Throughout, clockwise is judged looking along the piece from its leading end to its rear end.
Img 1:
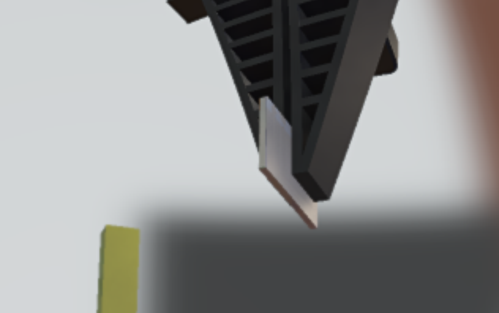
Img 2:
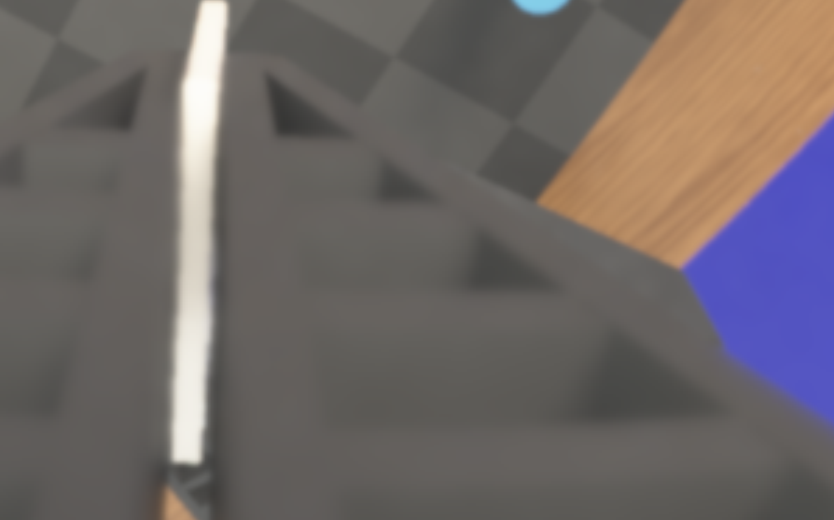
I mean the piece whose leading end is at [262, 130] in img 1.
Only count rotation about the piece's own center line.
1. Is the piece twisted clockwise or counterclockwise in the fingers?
counterclockwise
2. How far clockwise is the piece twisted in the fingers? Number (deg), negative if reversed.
-2
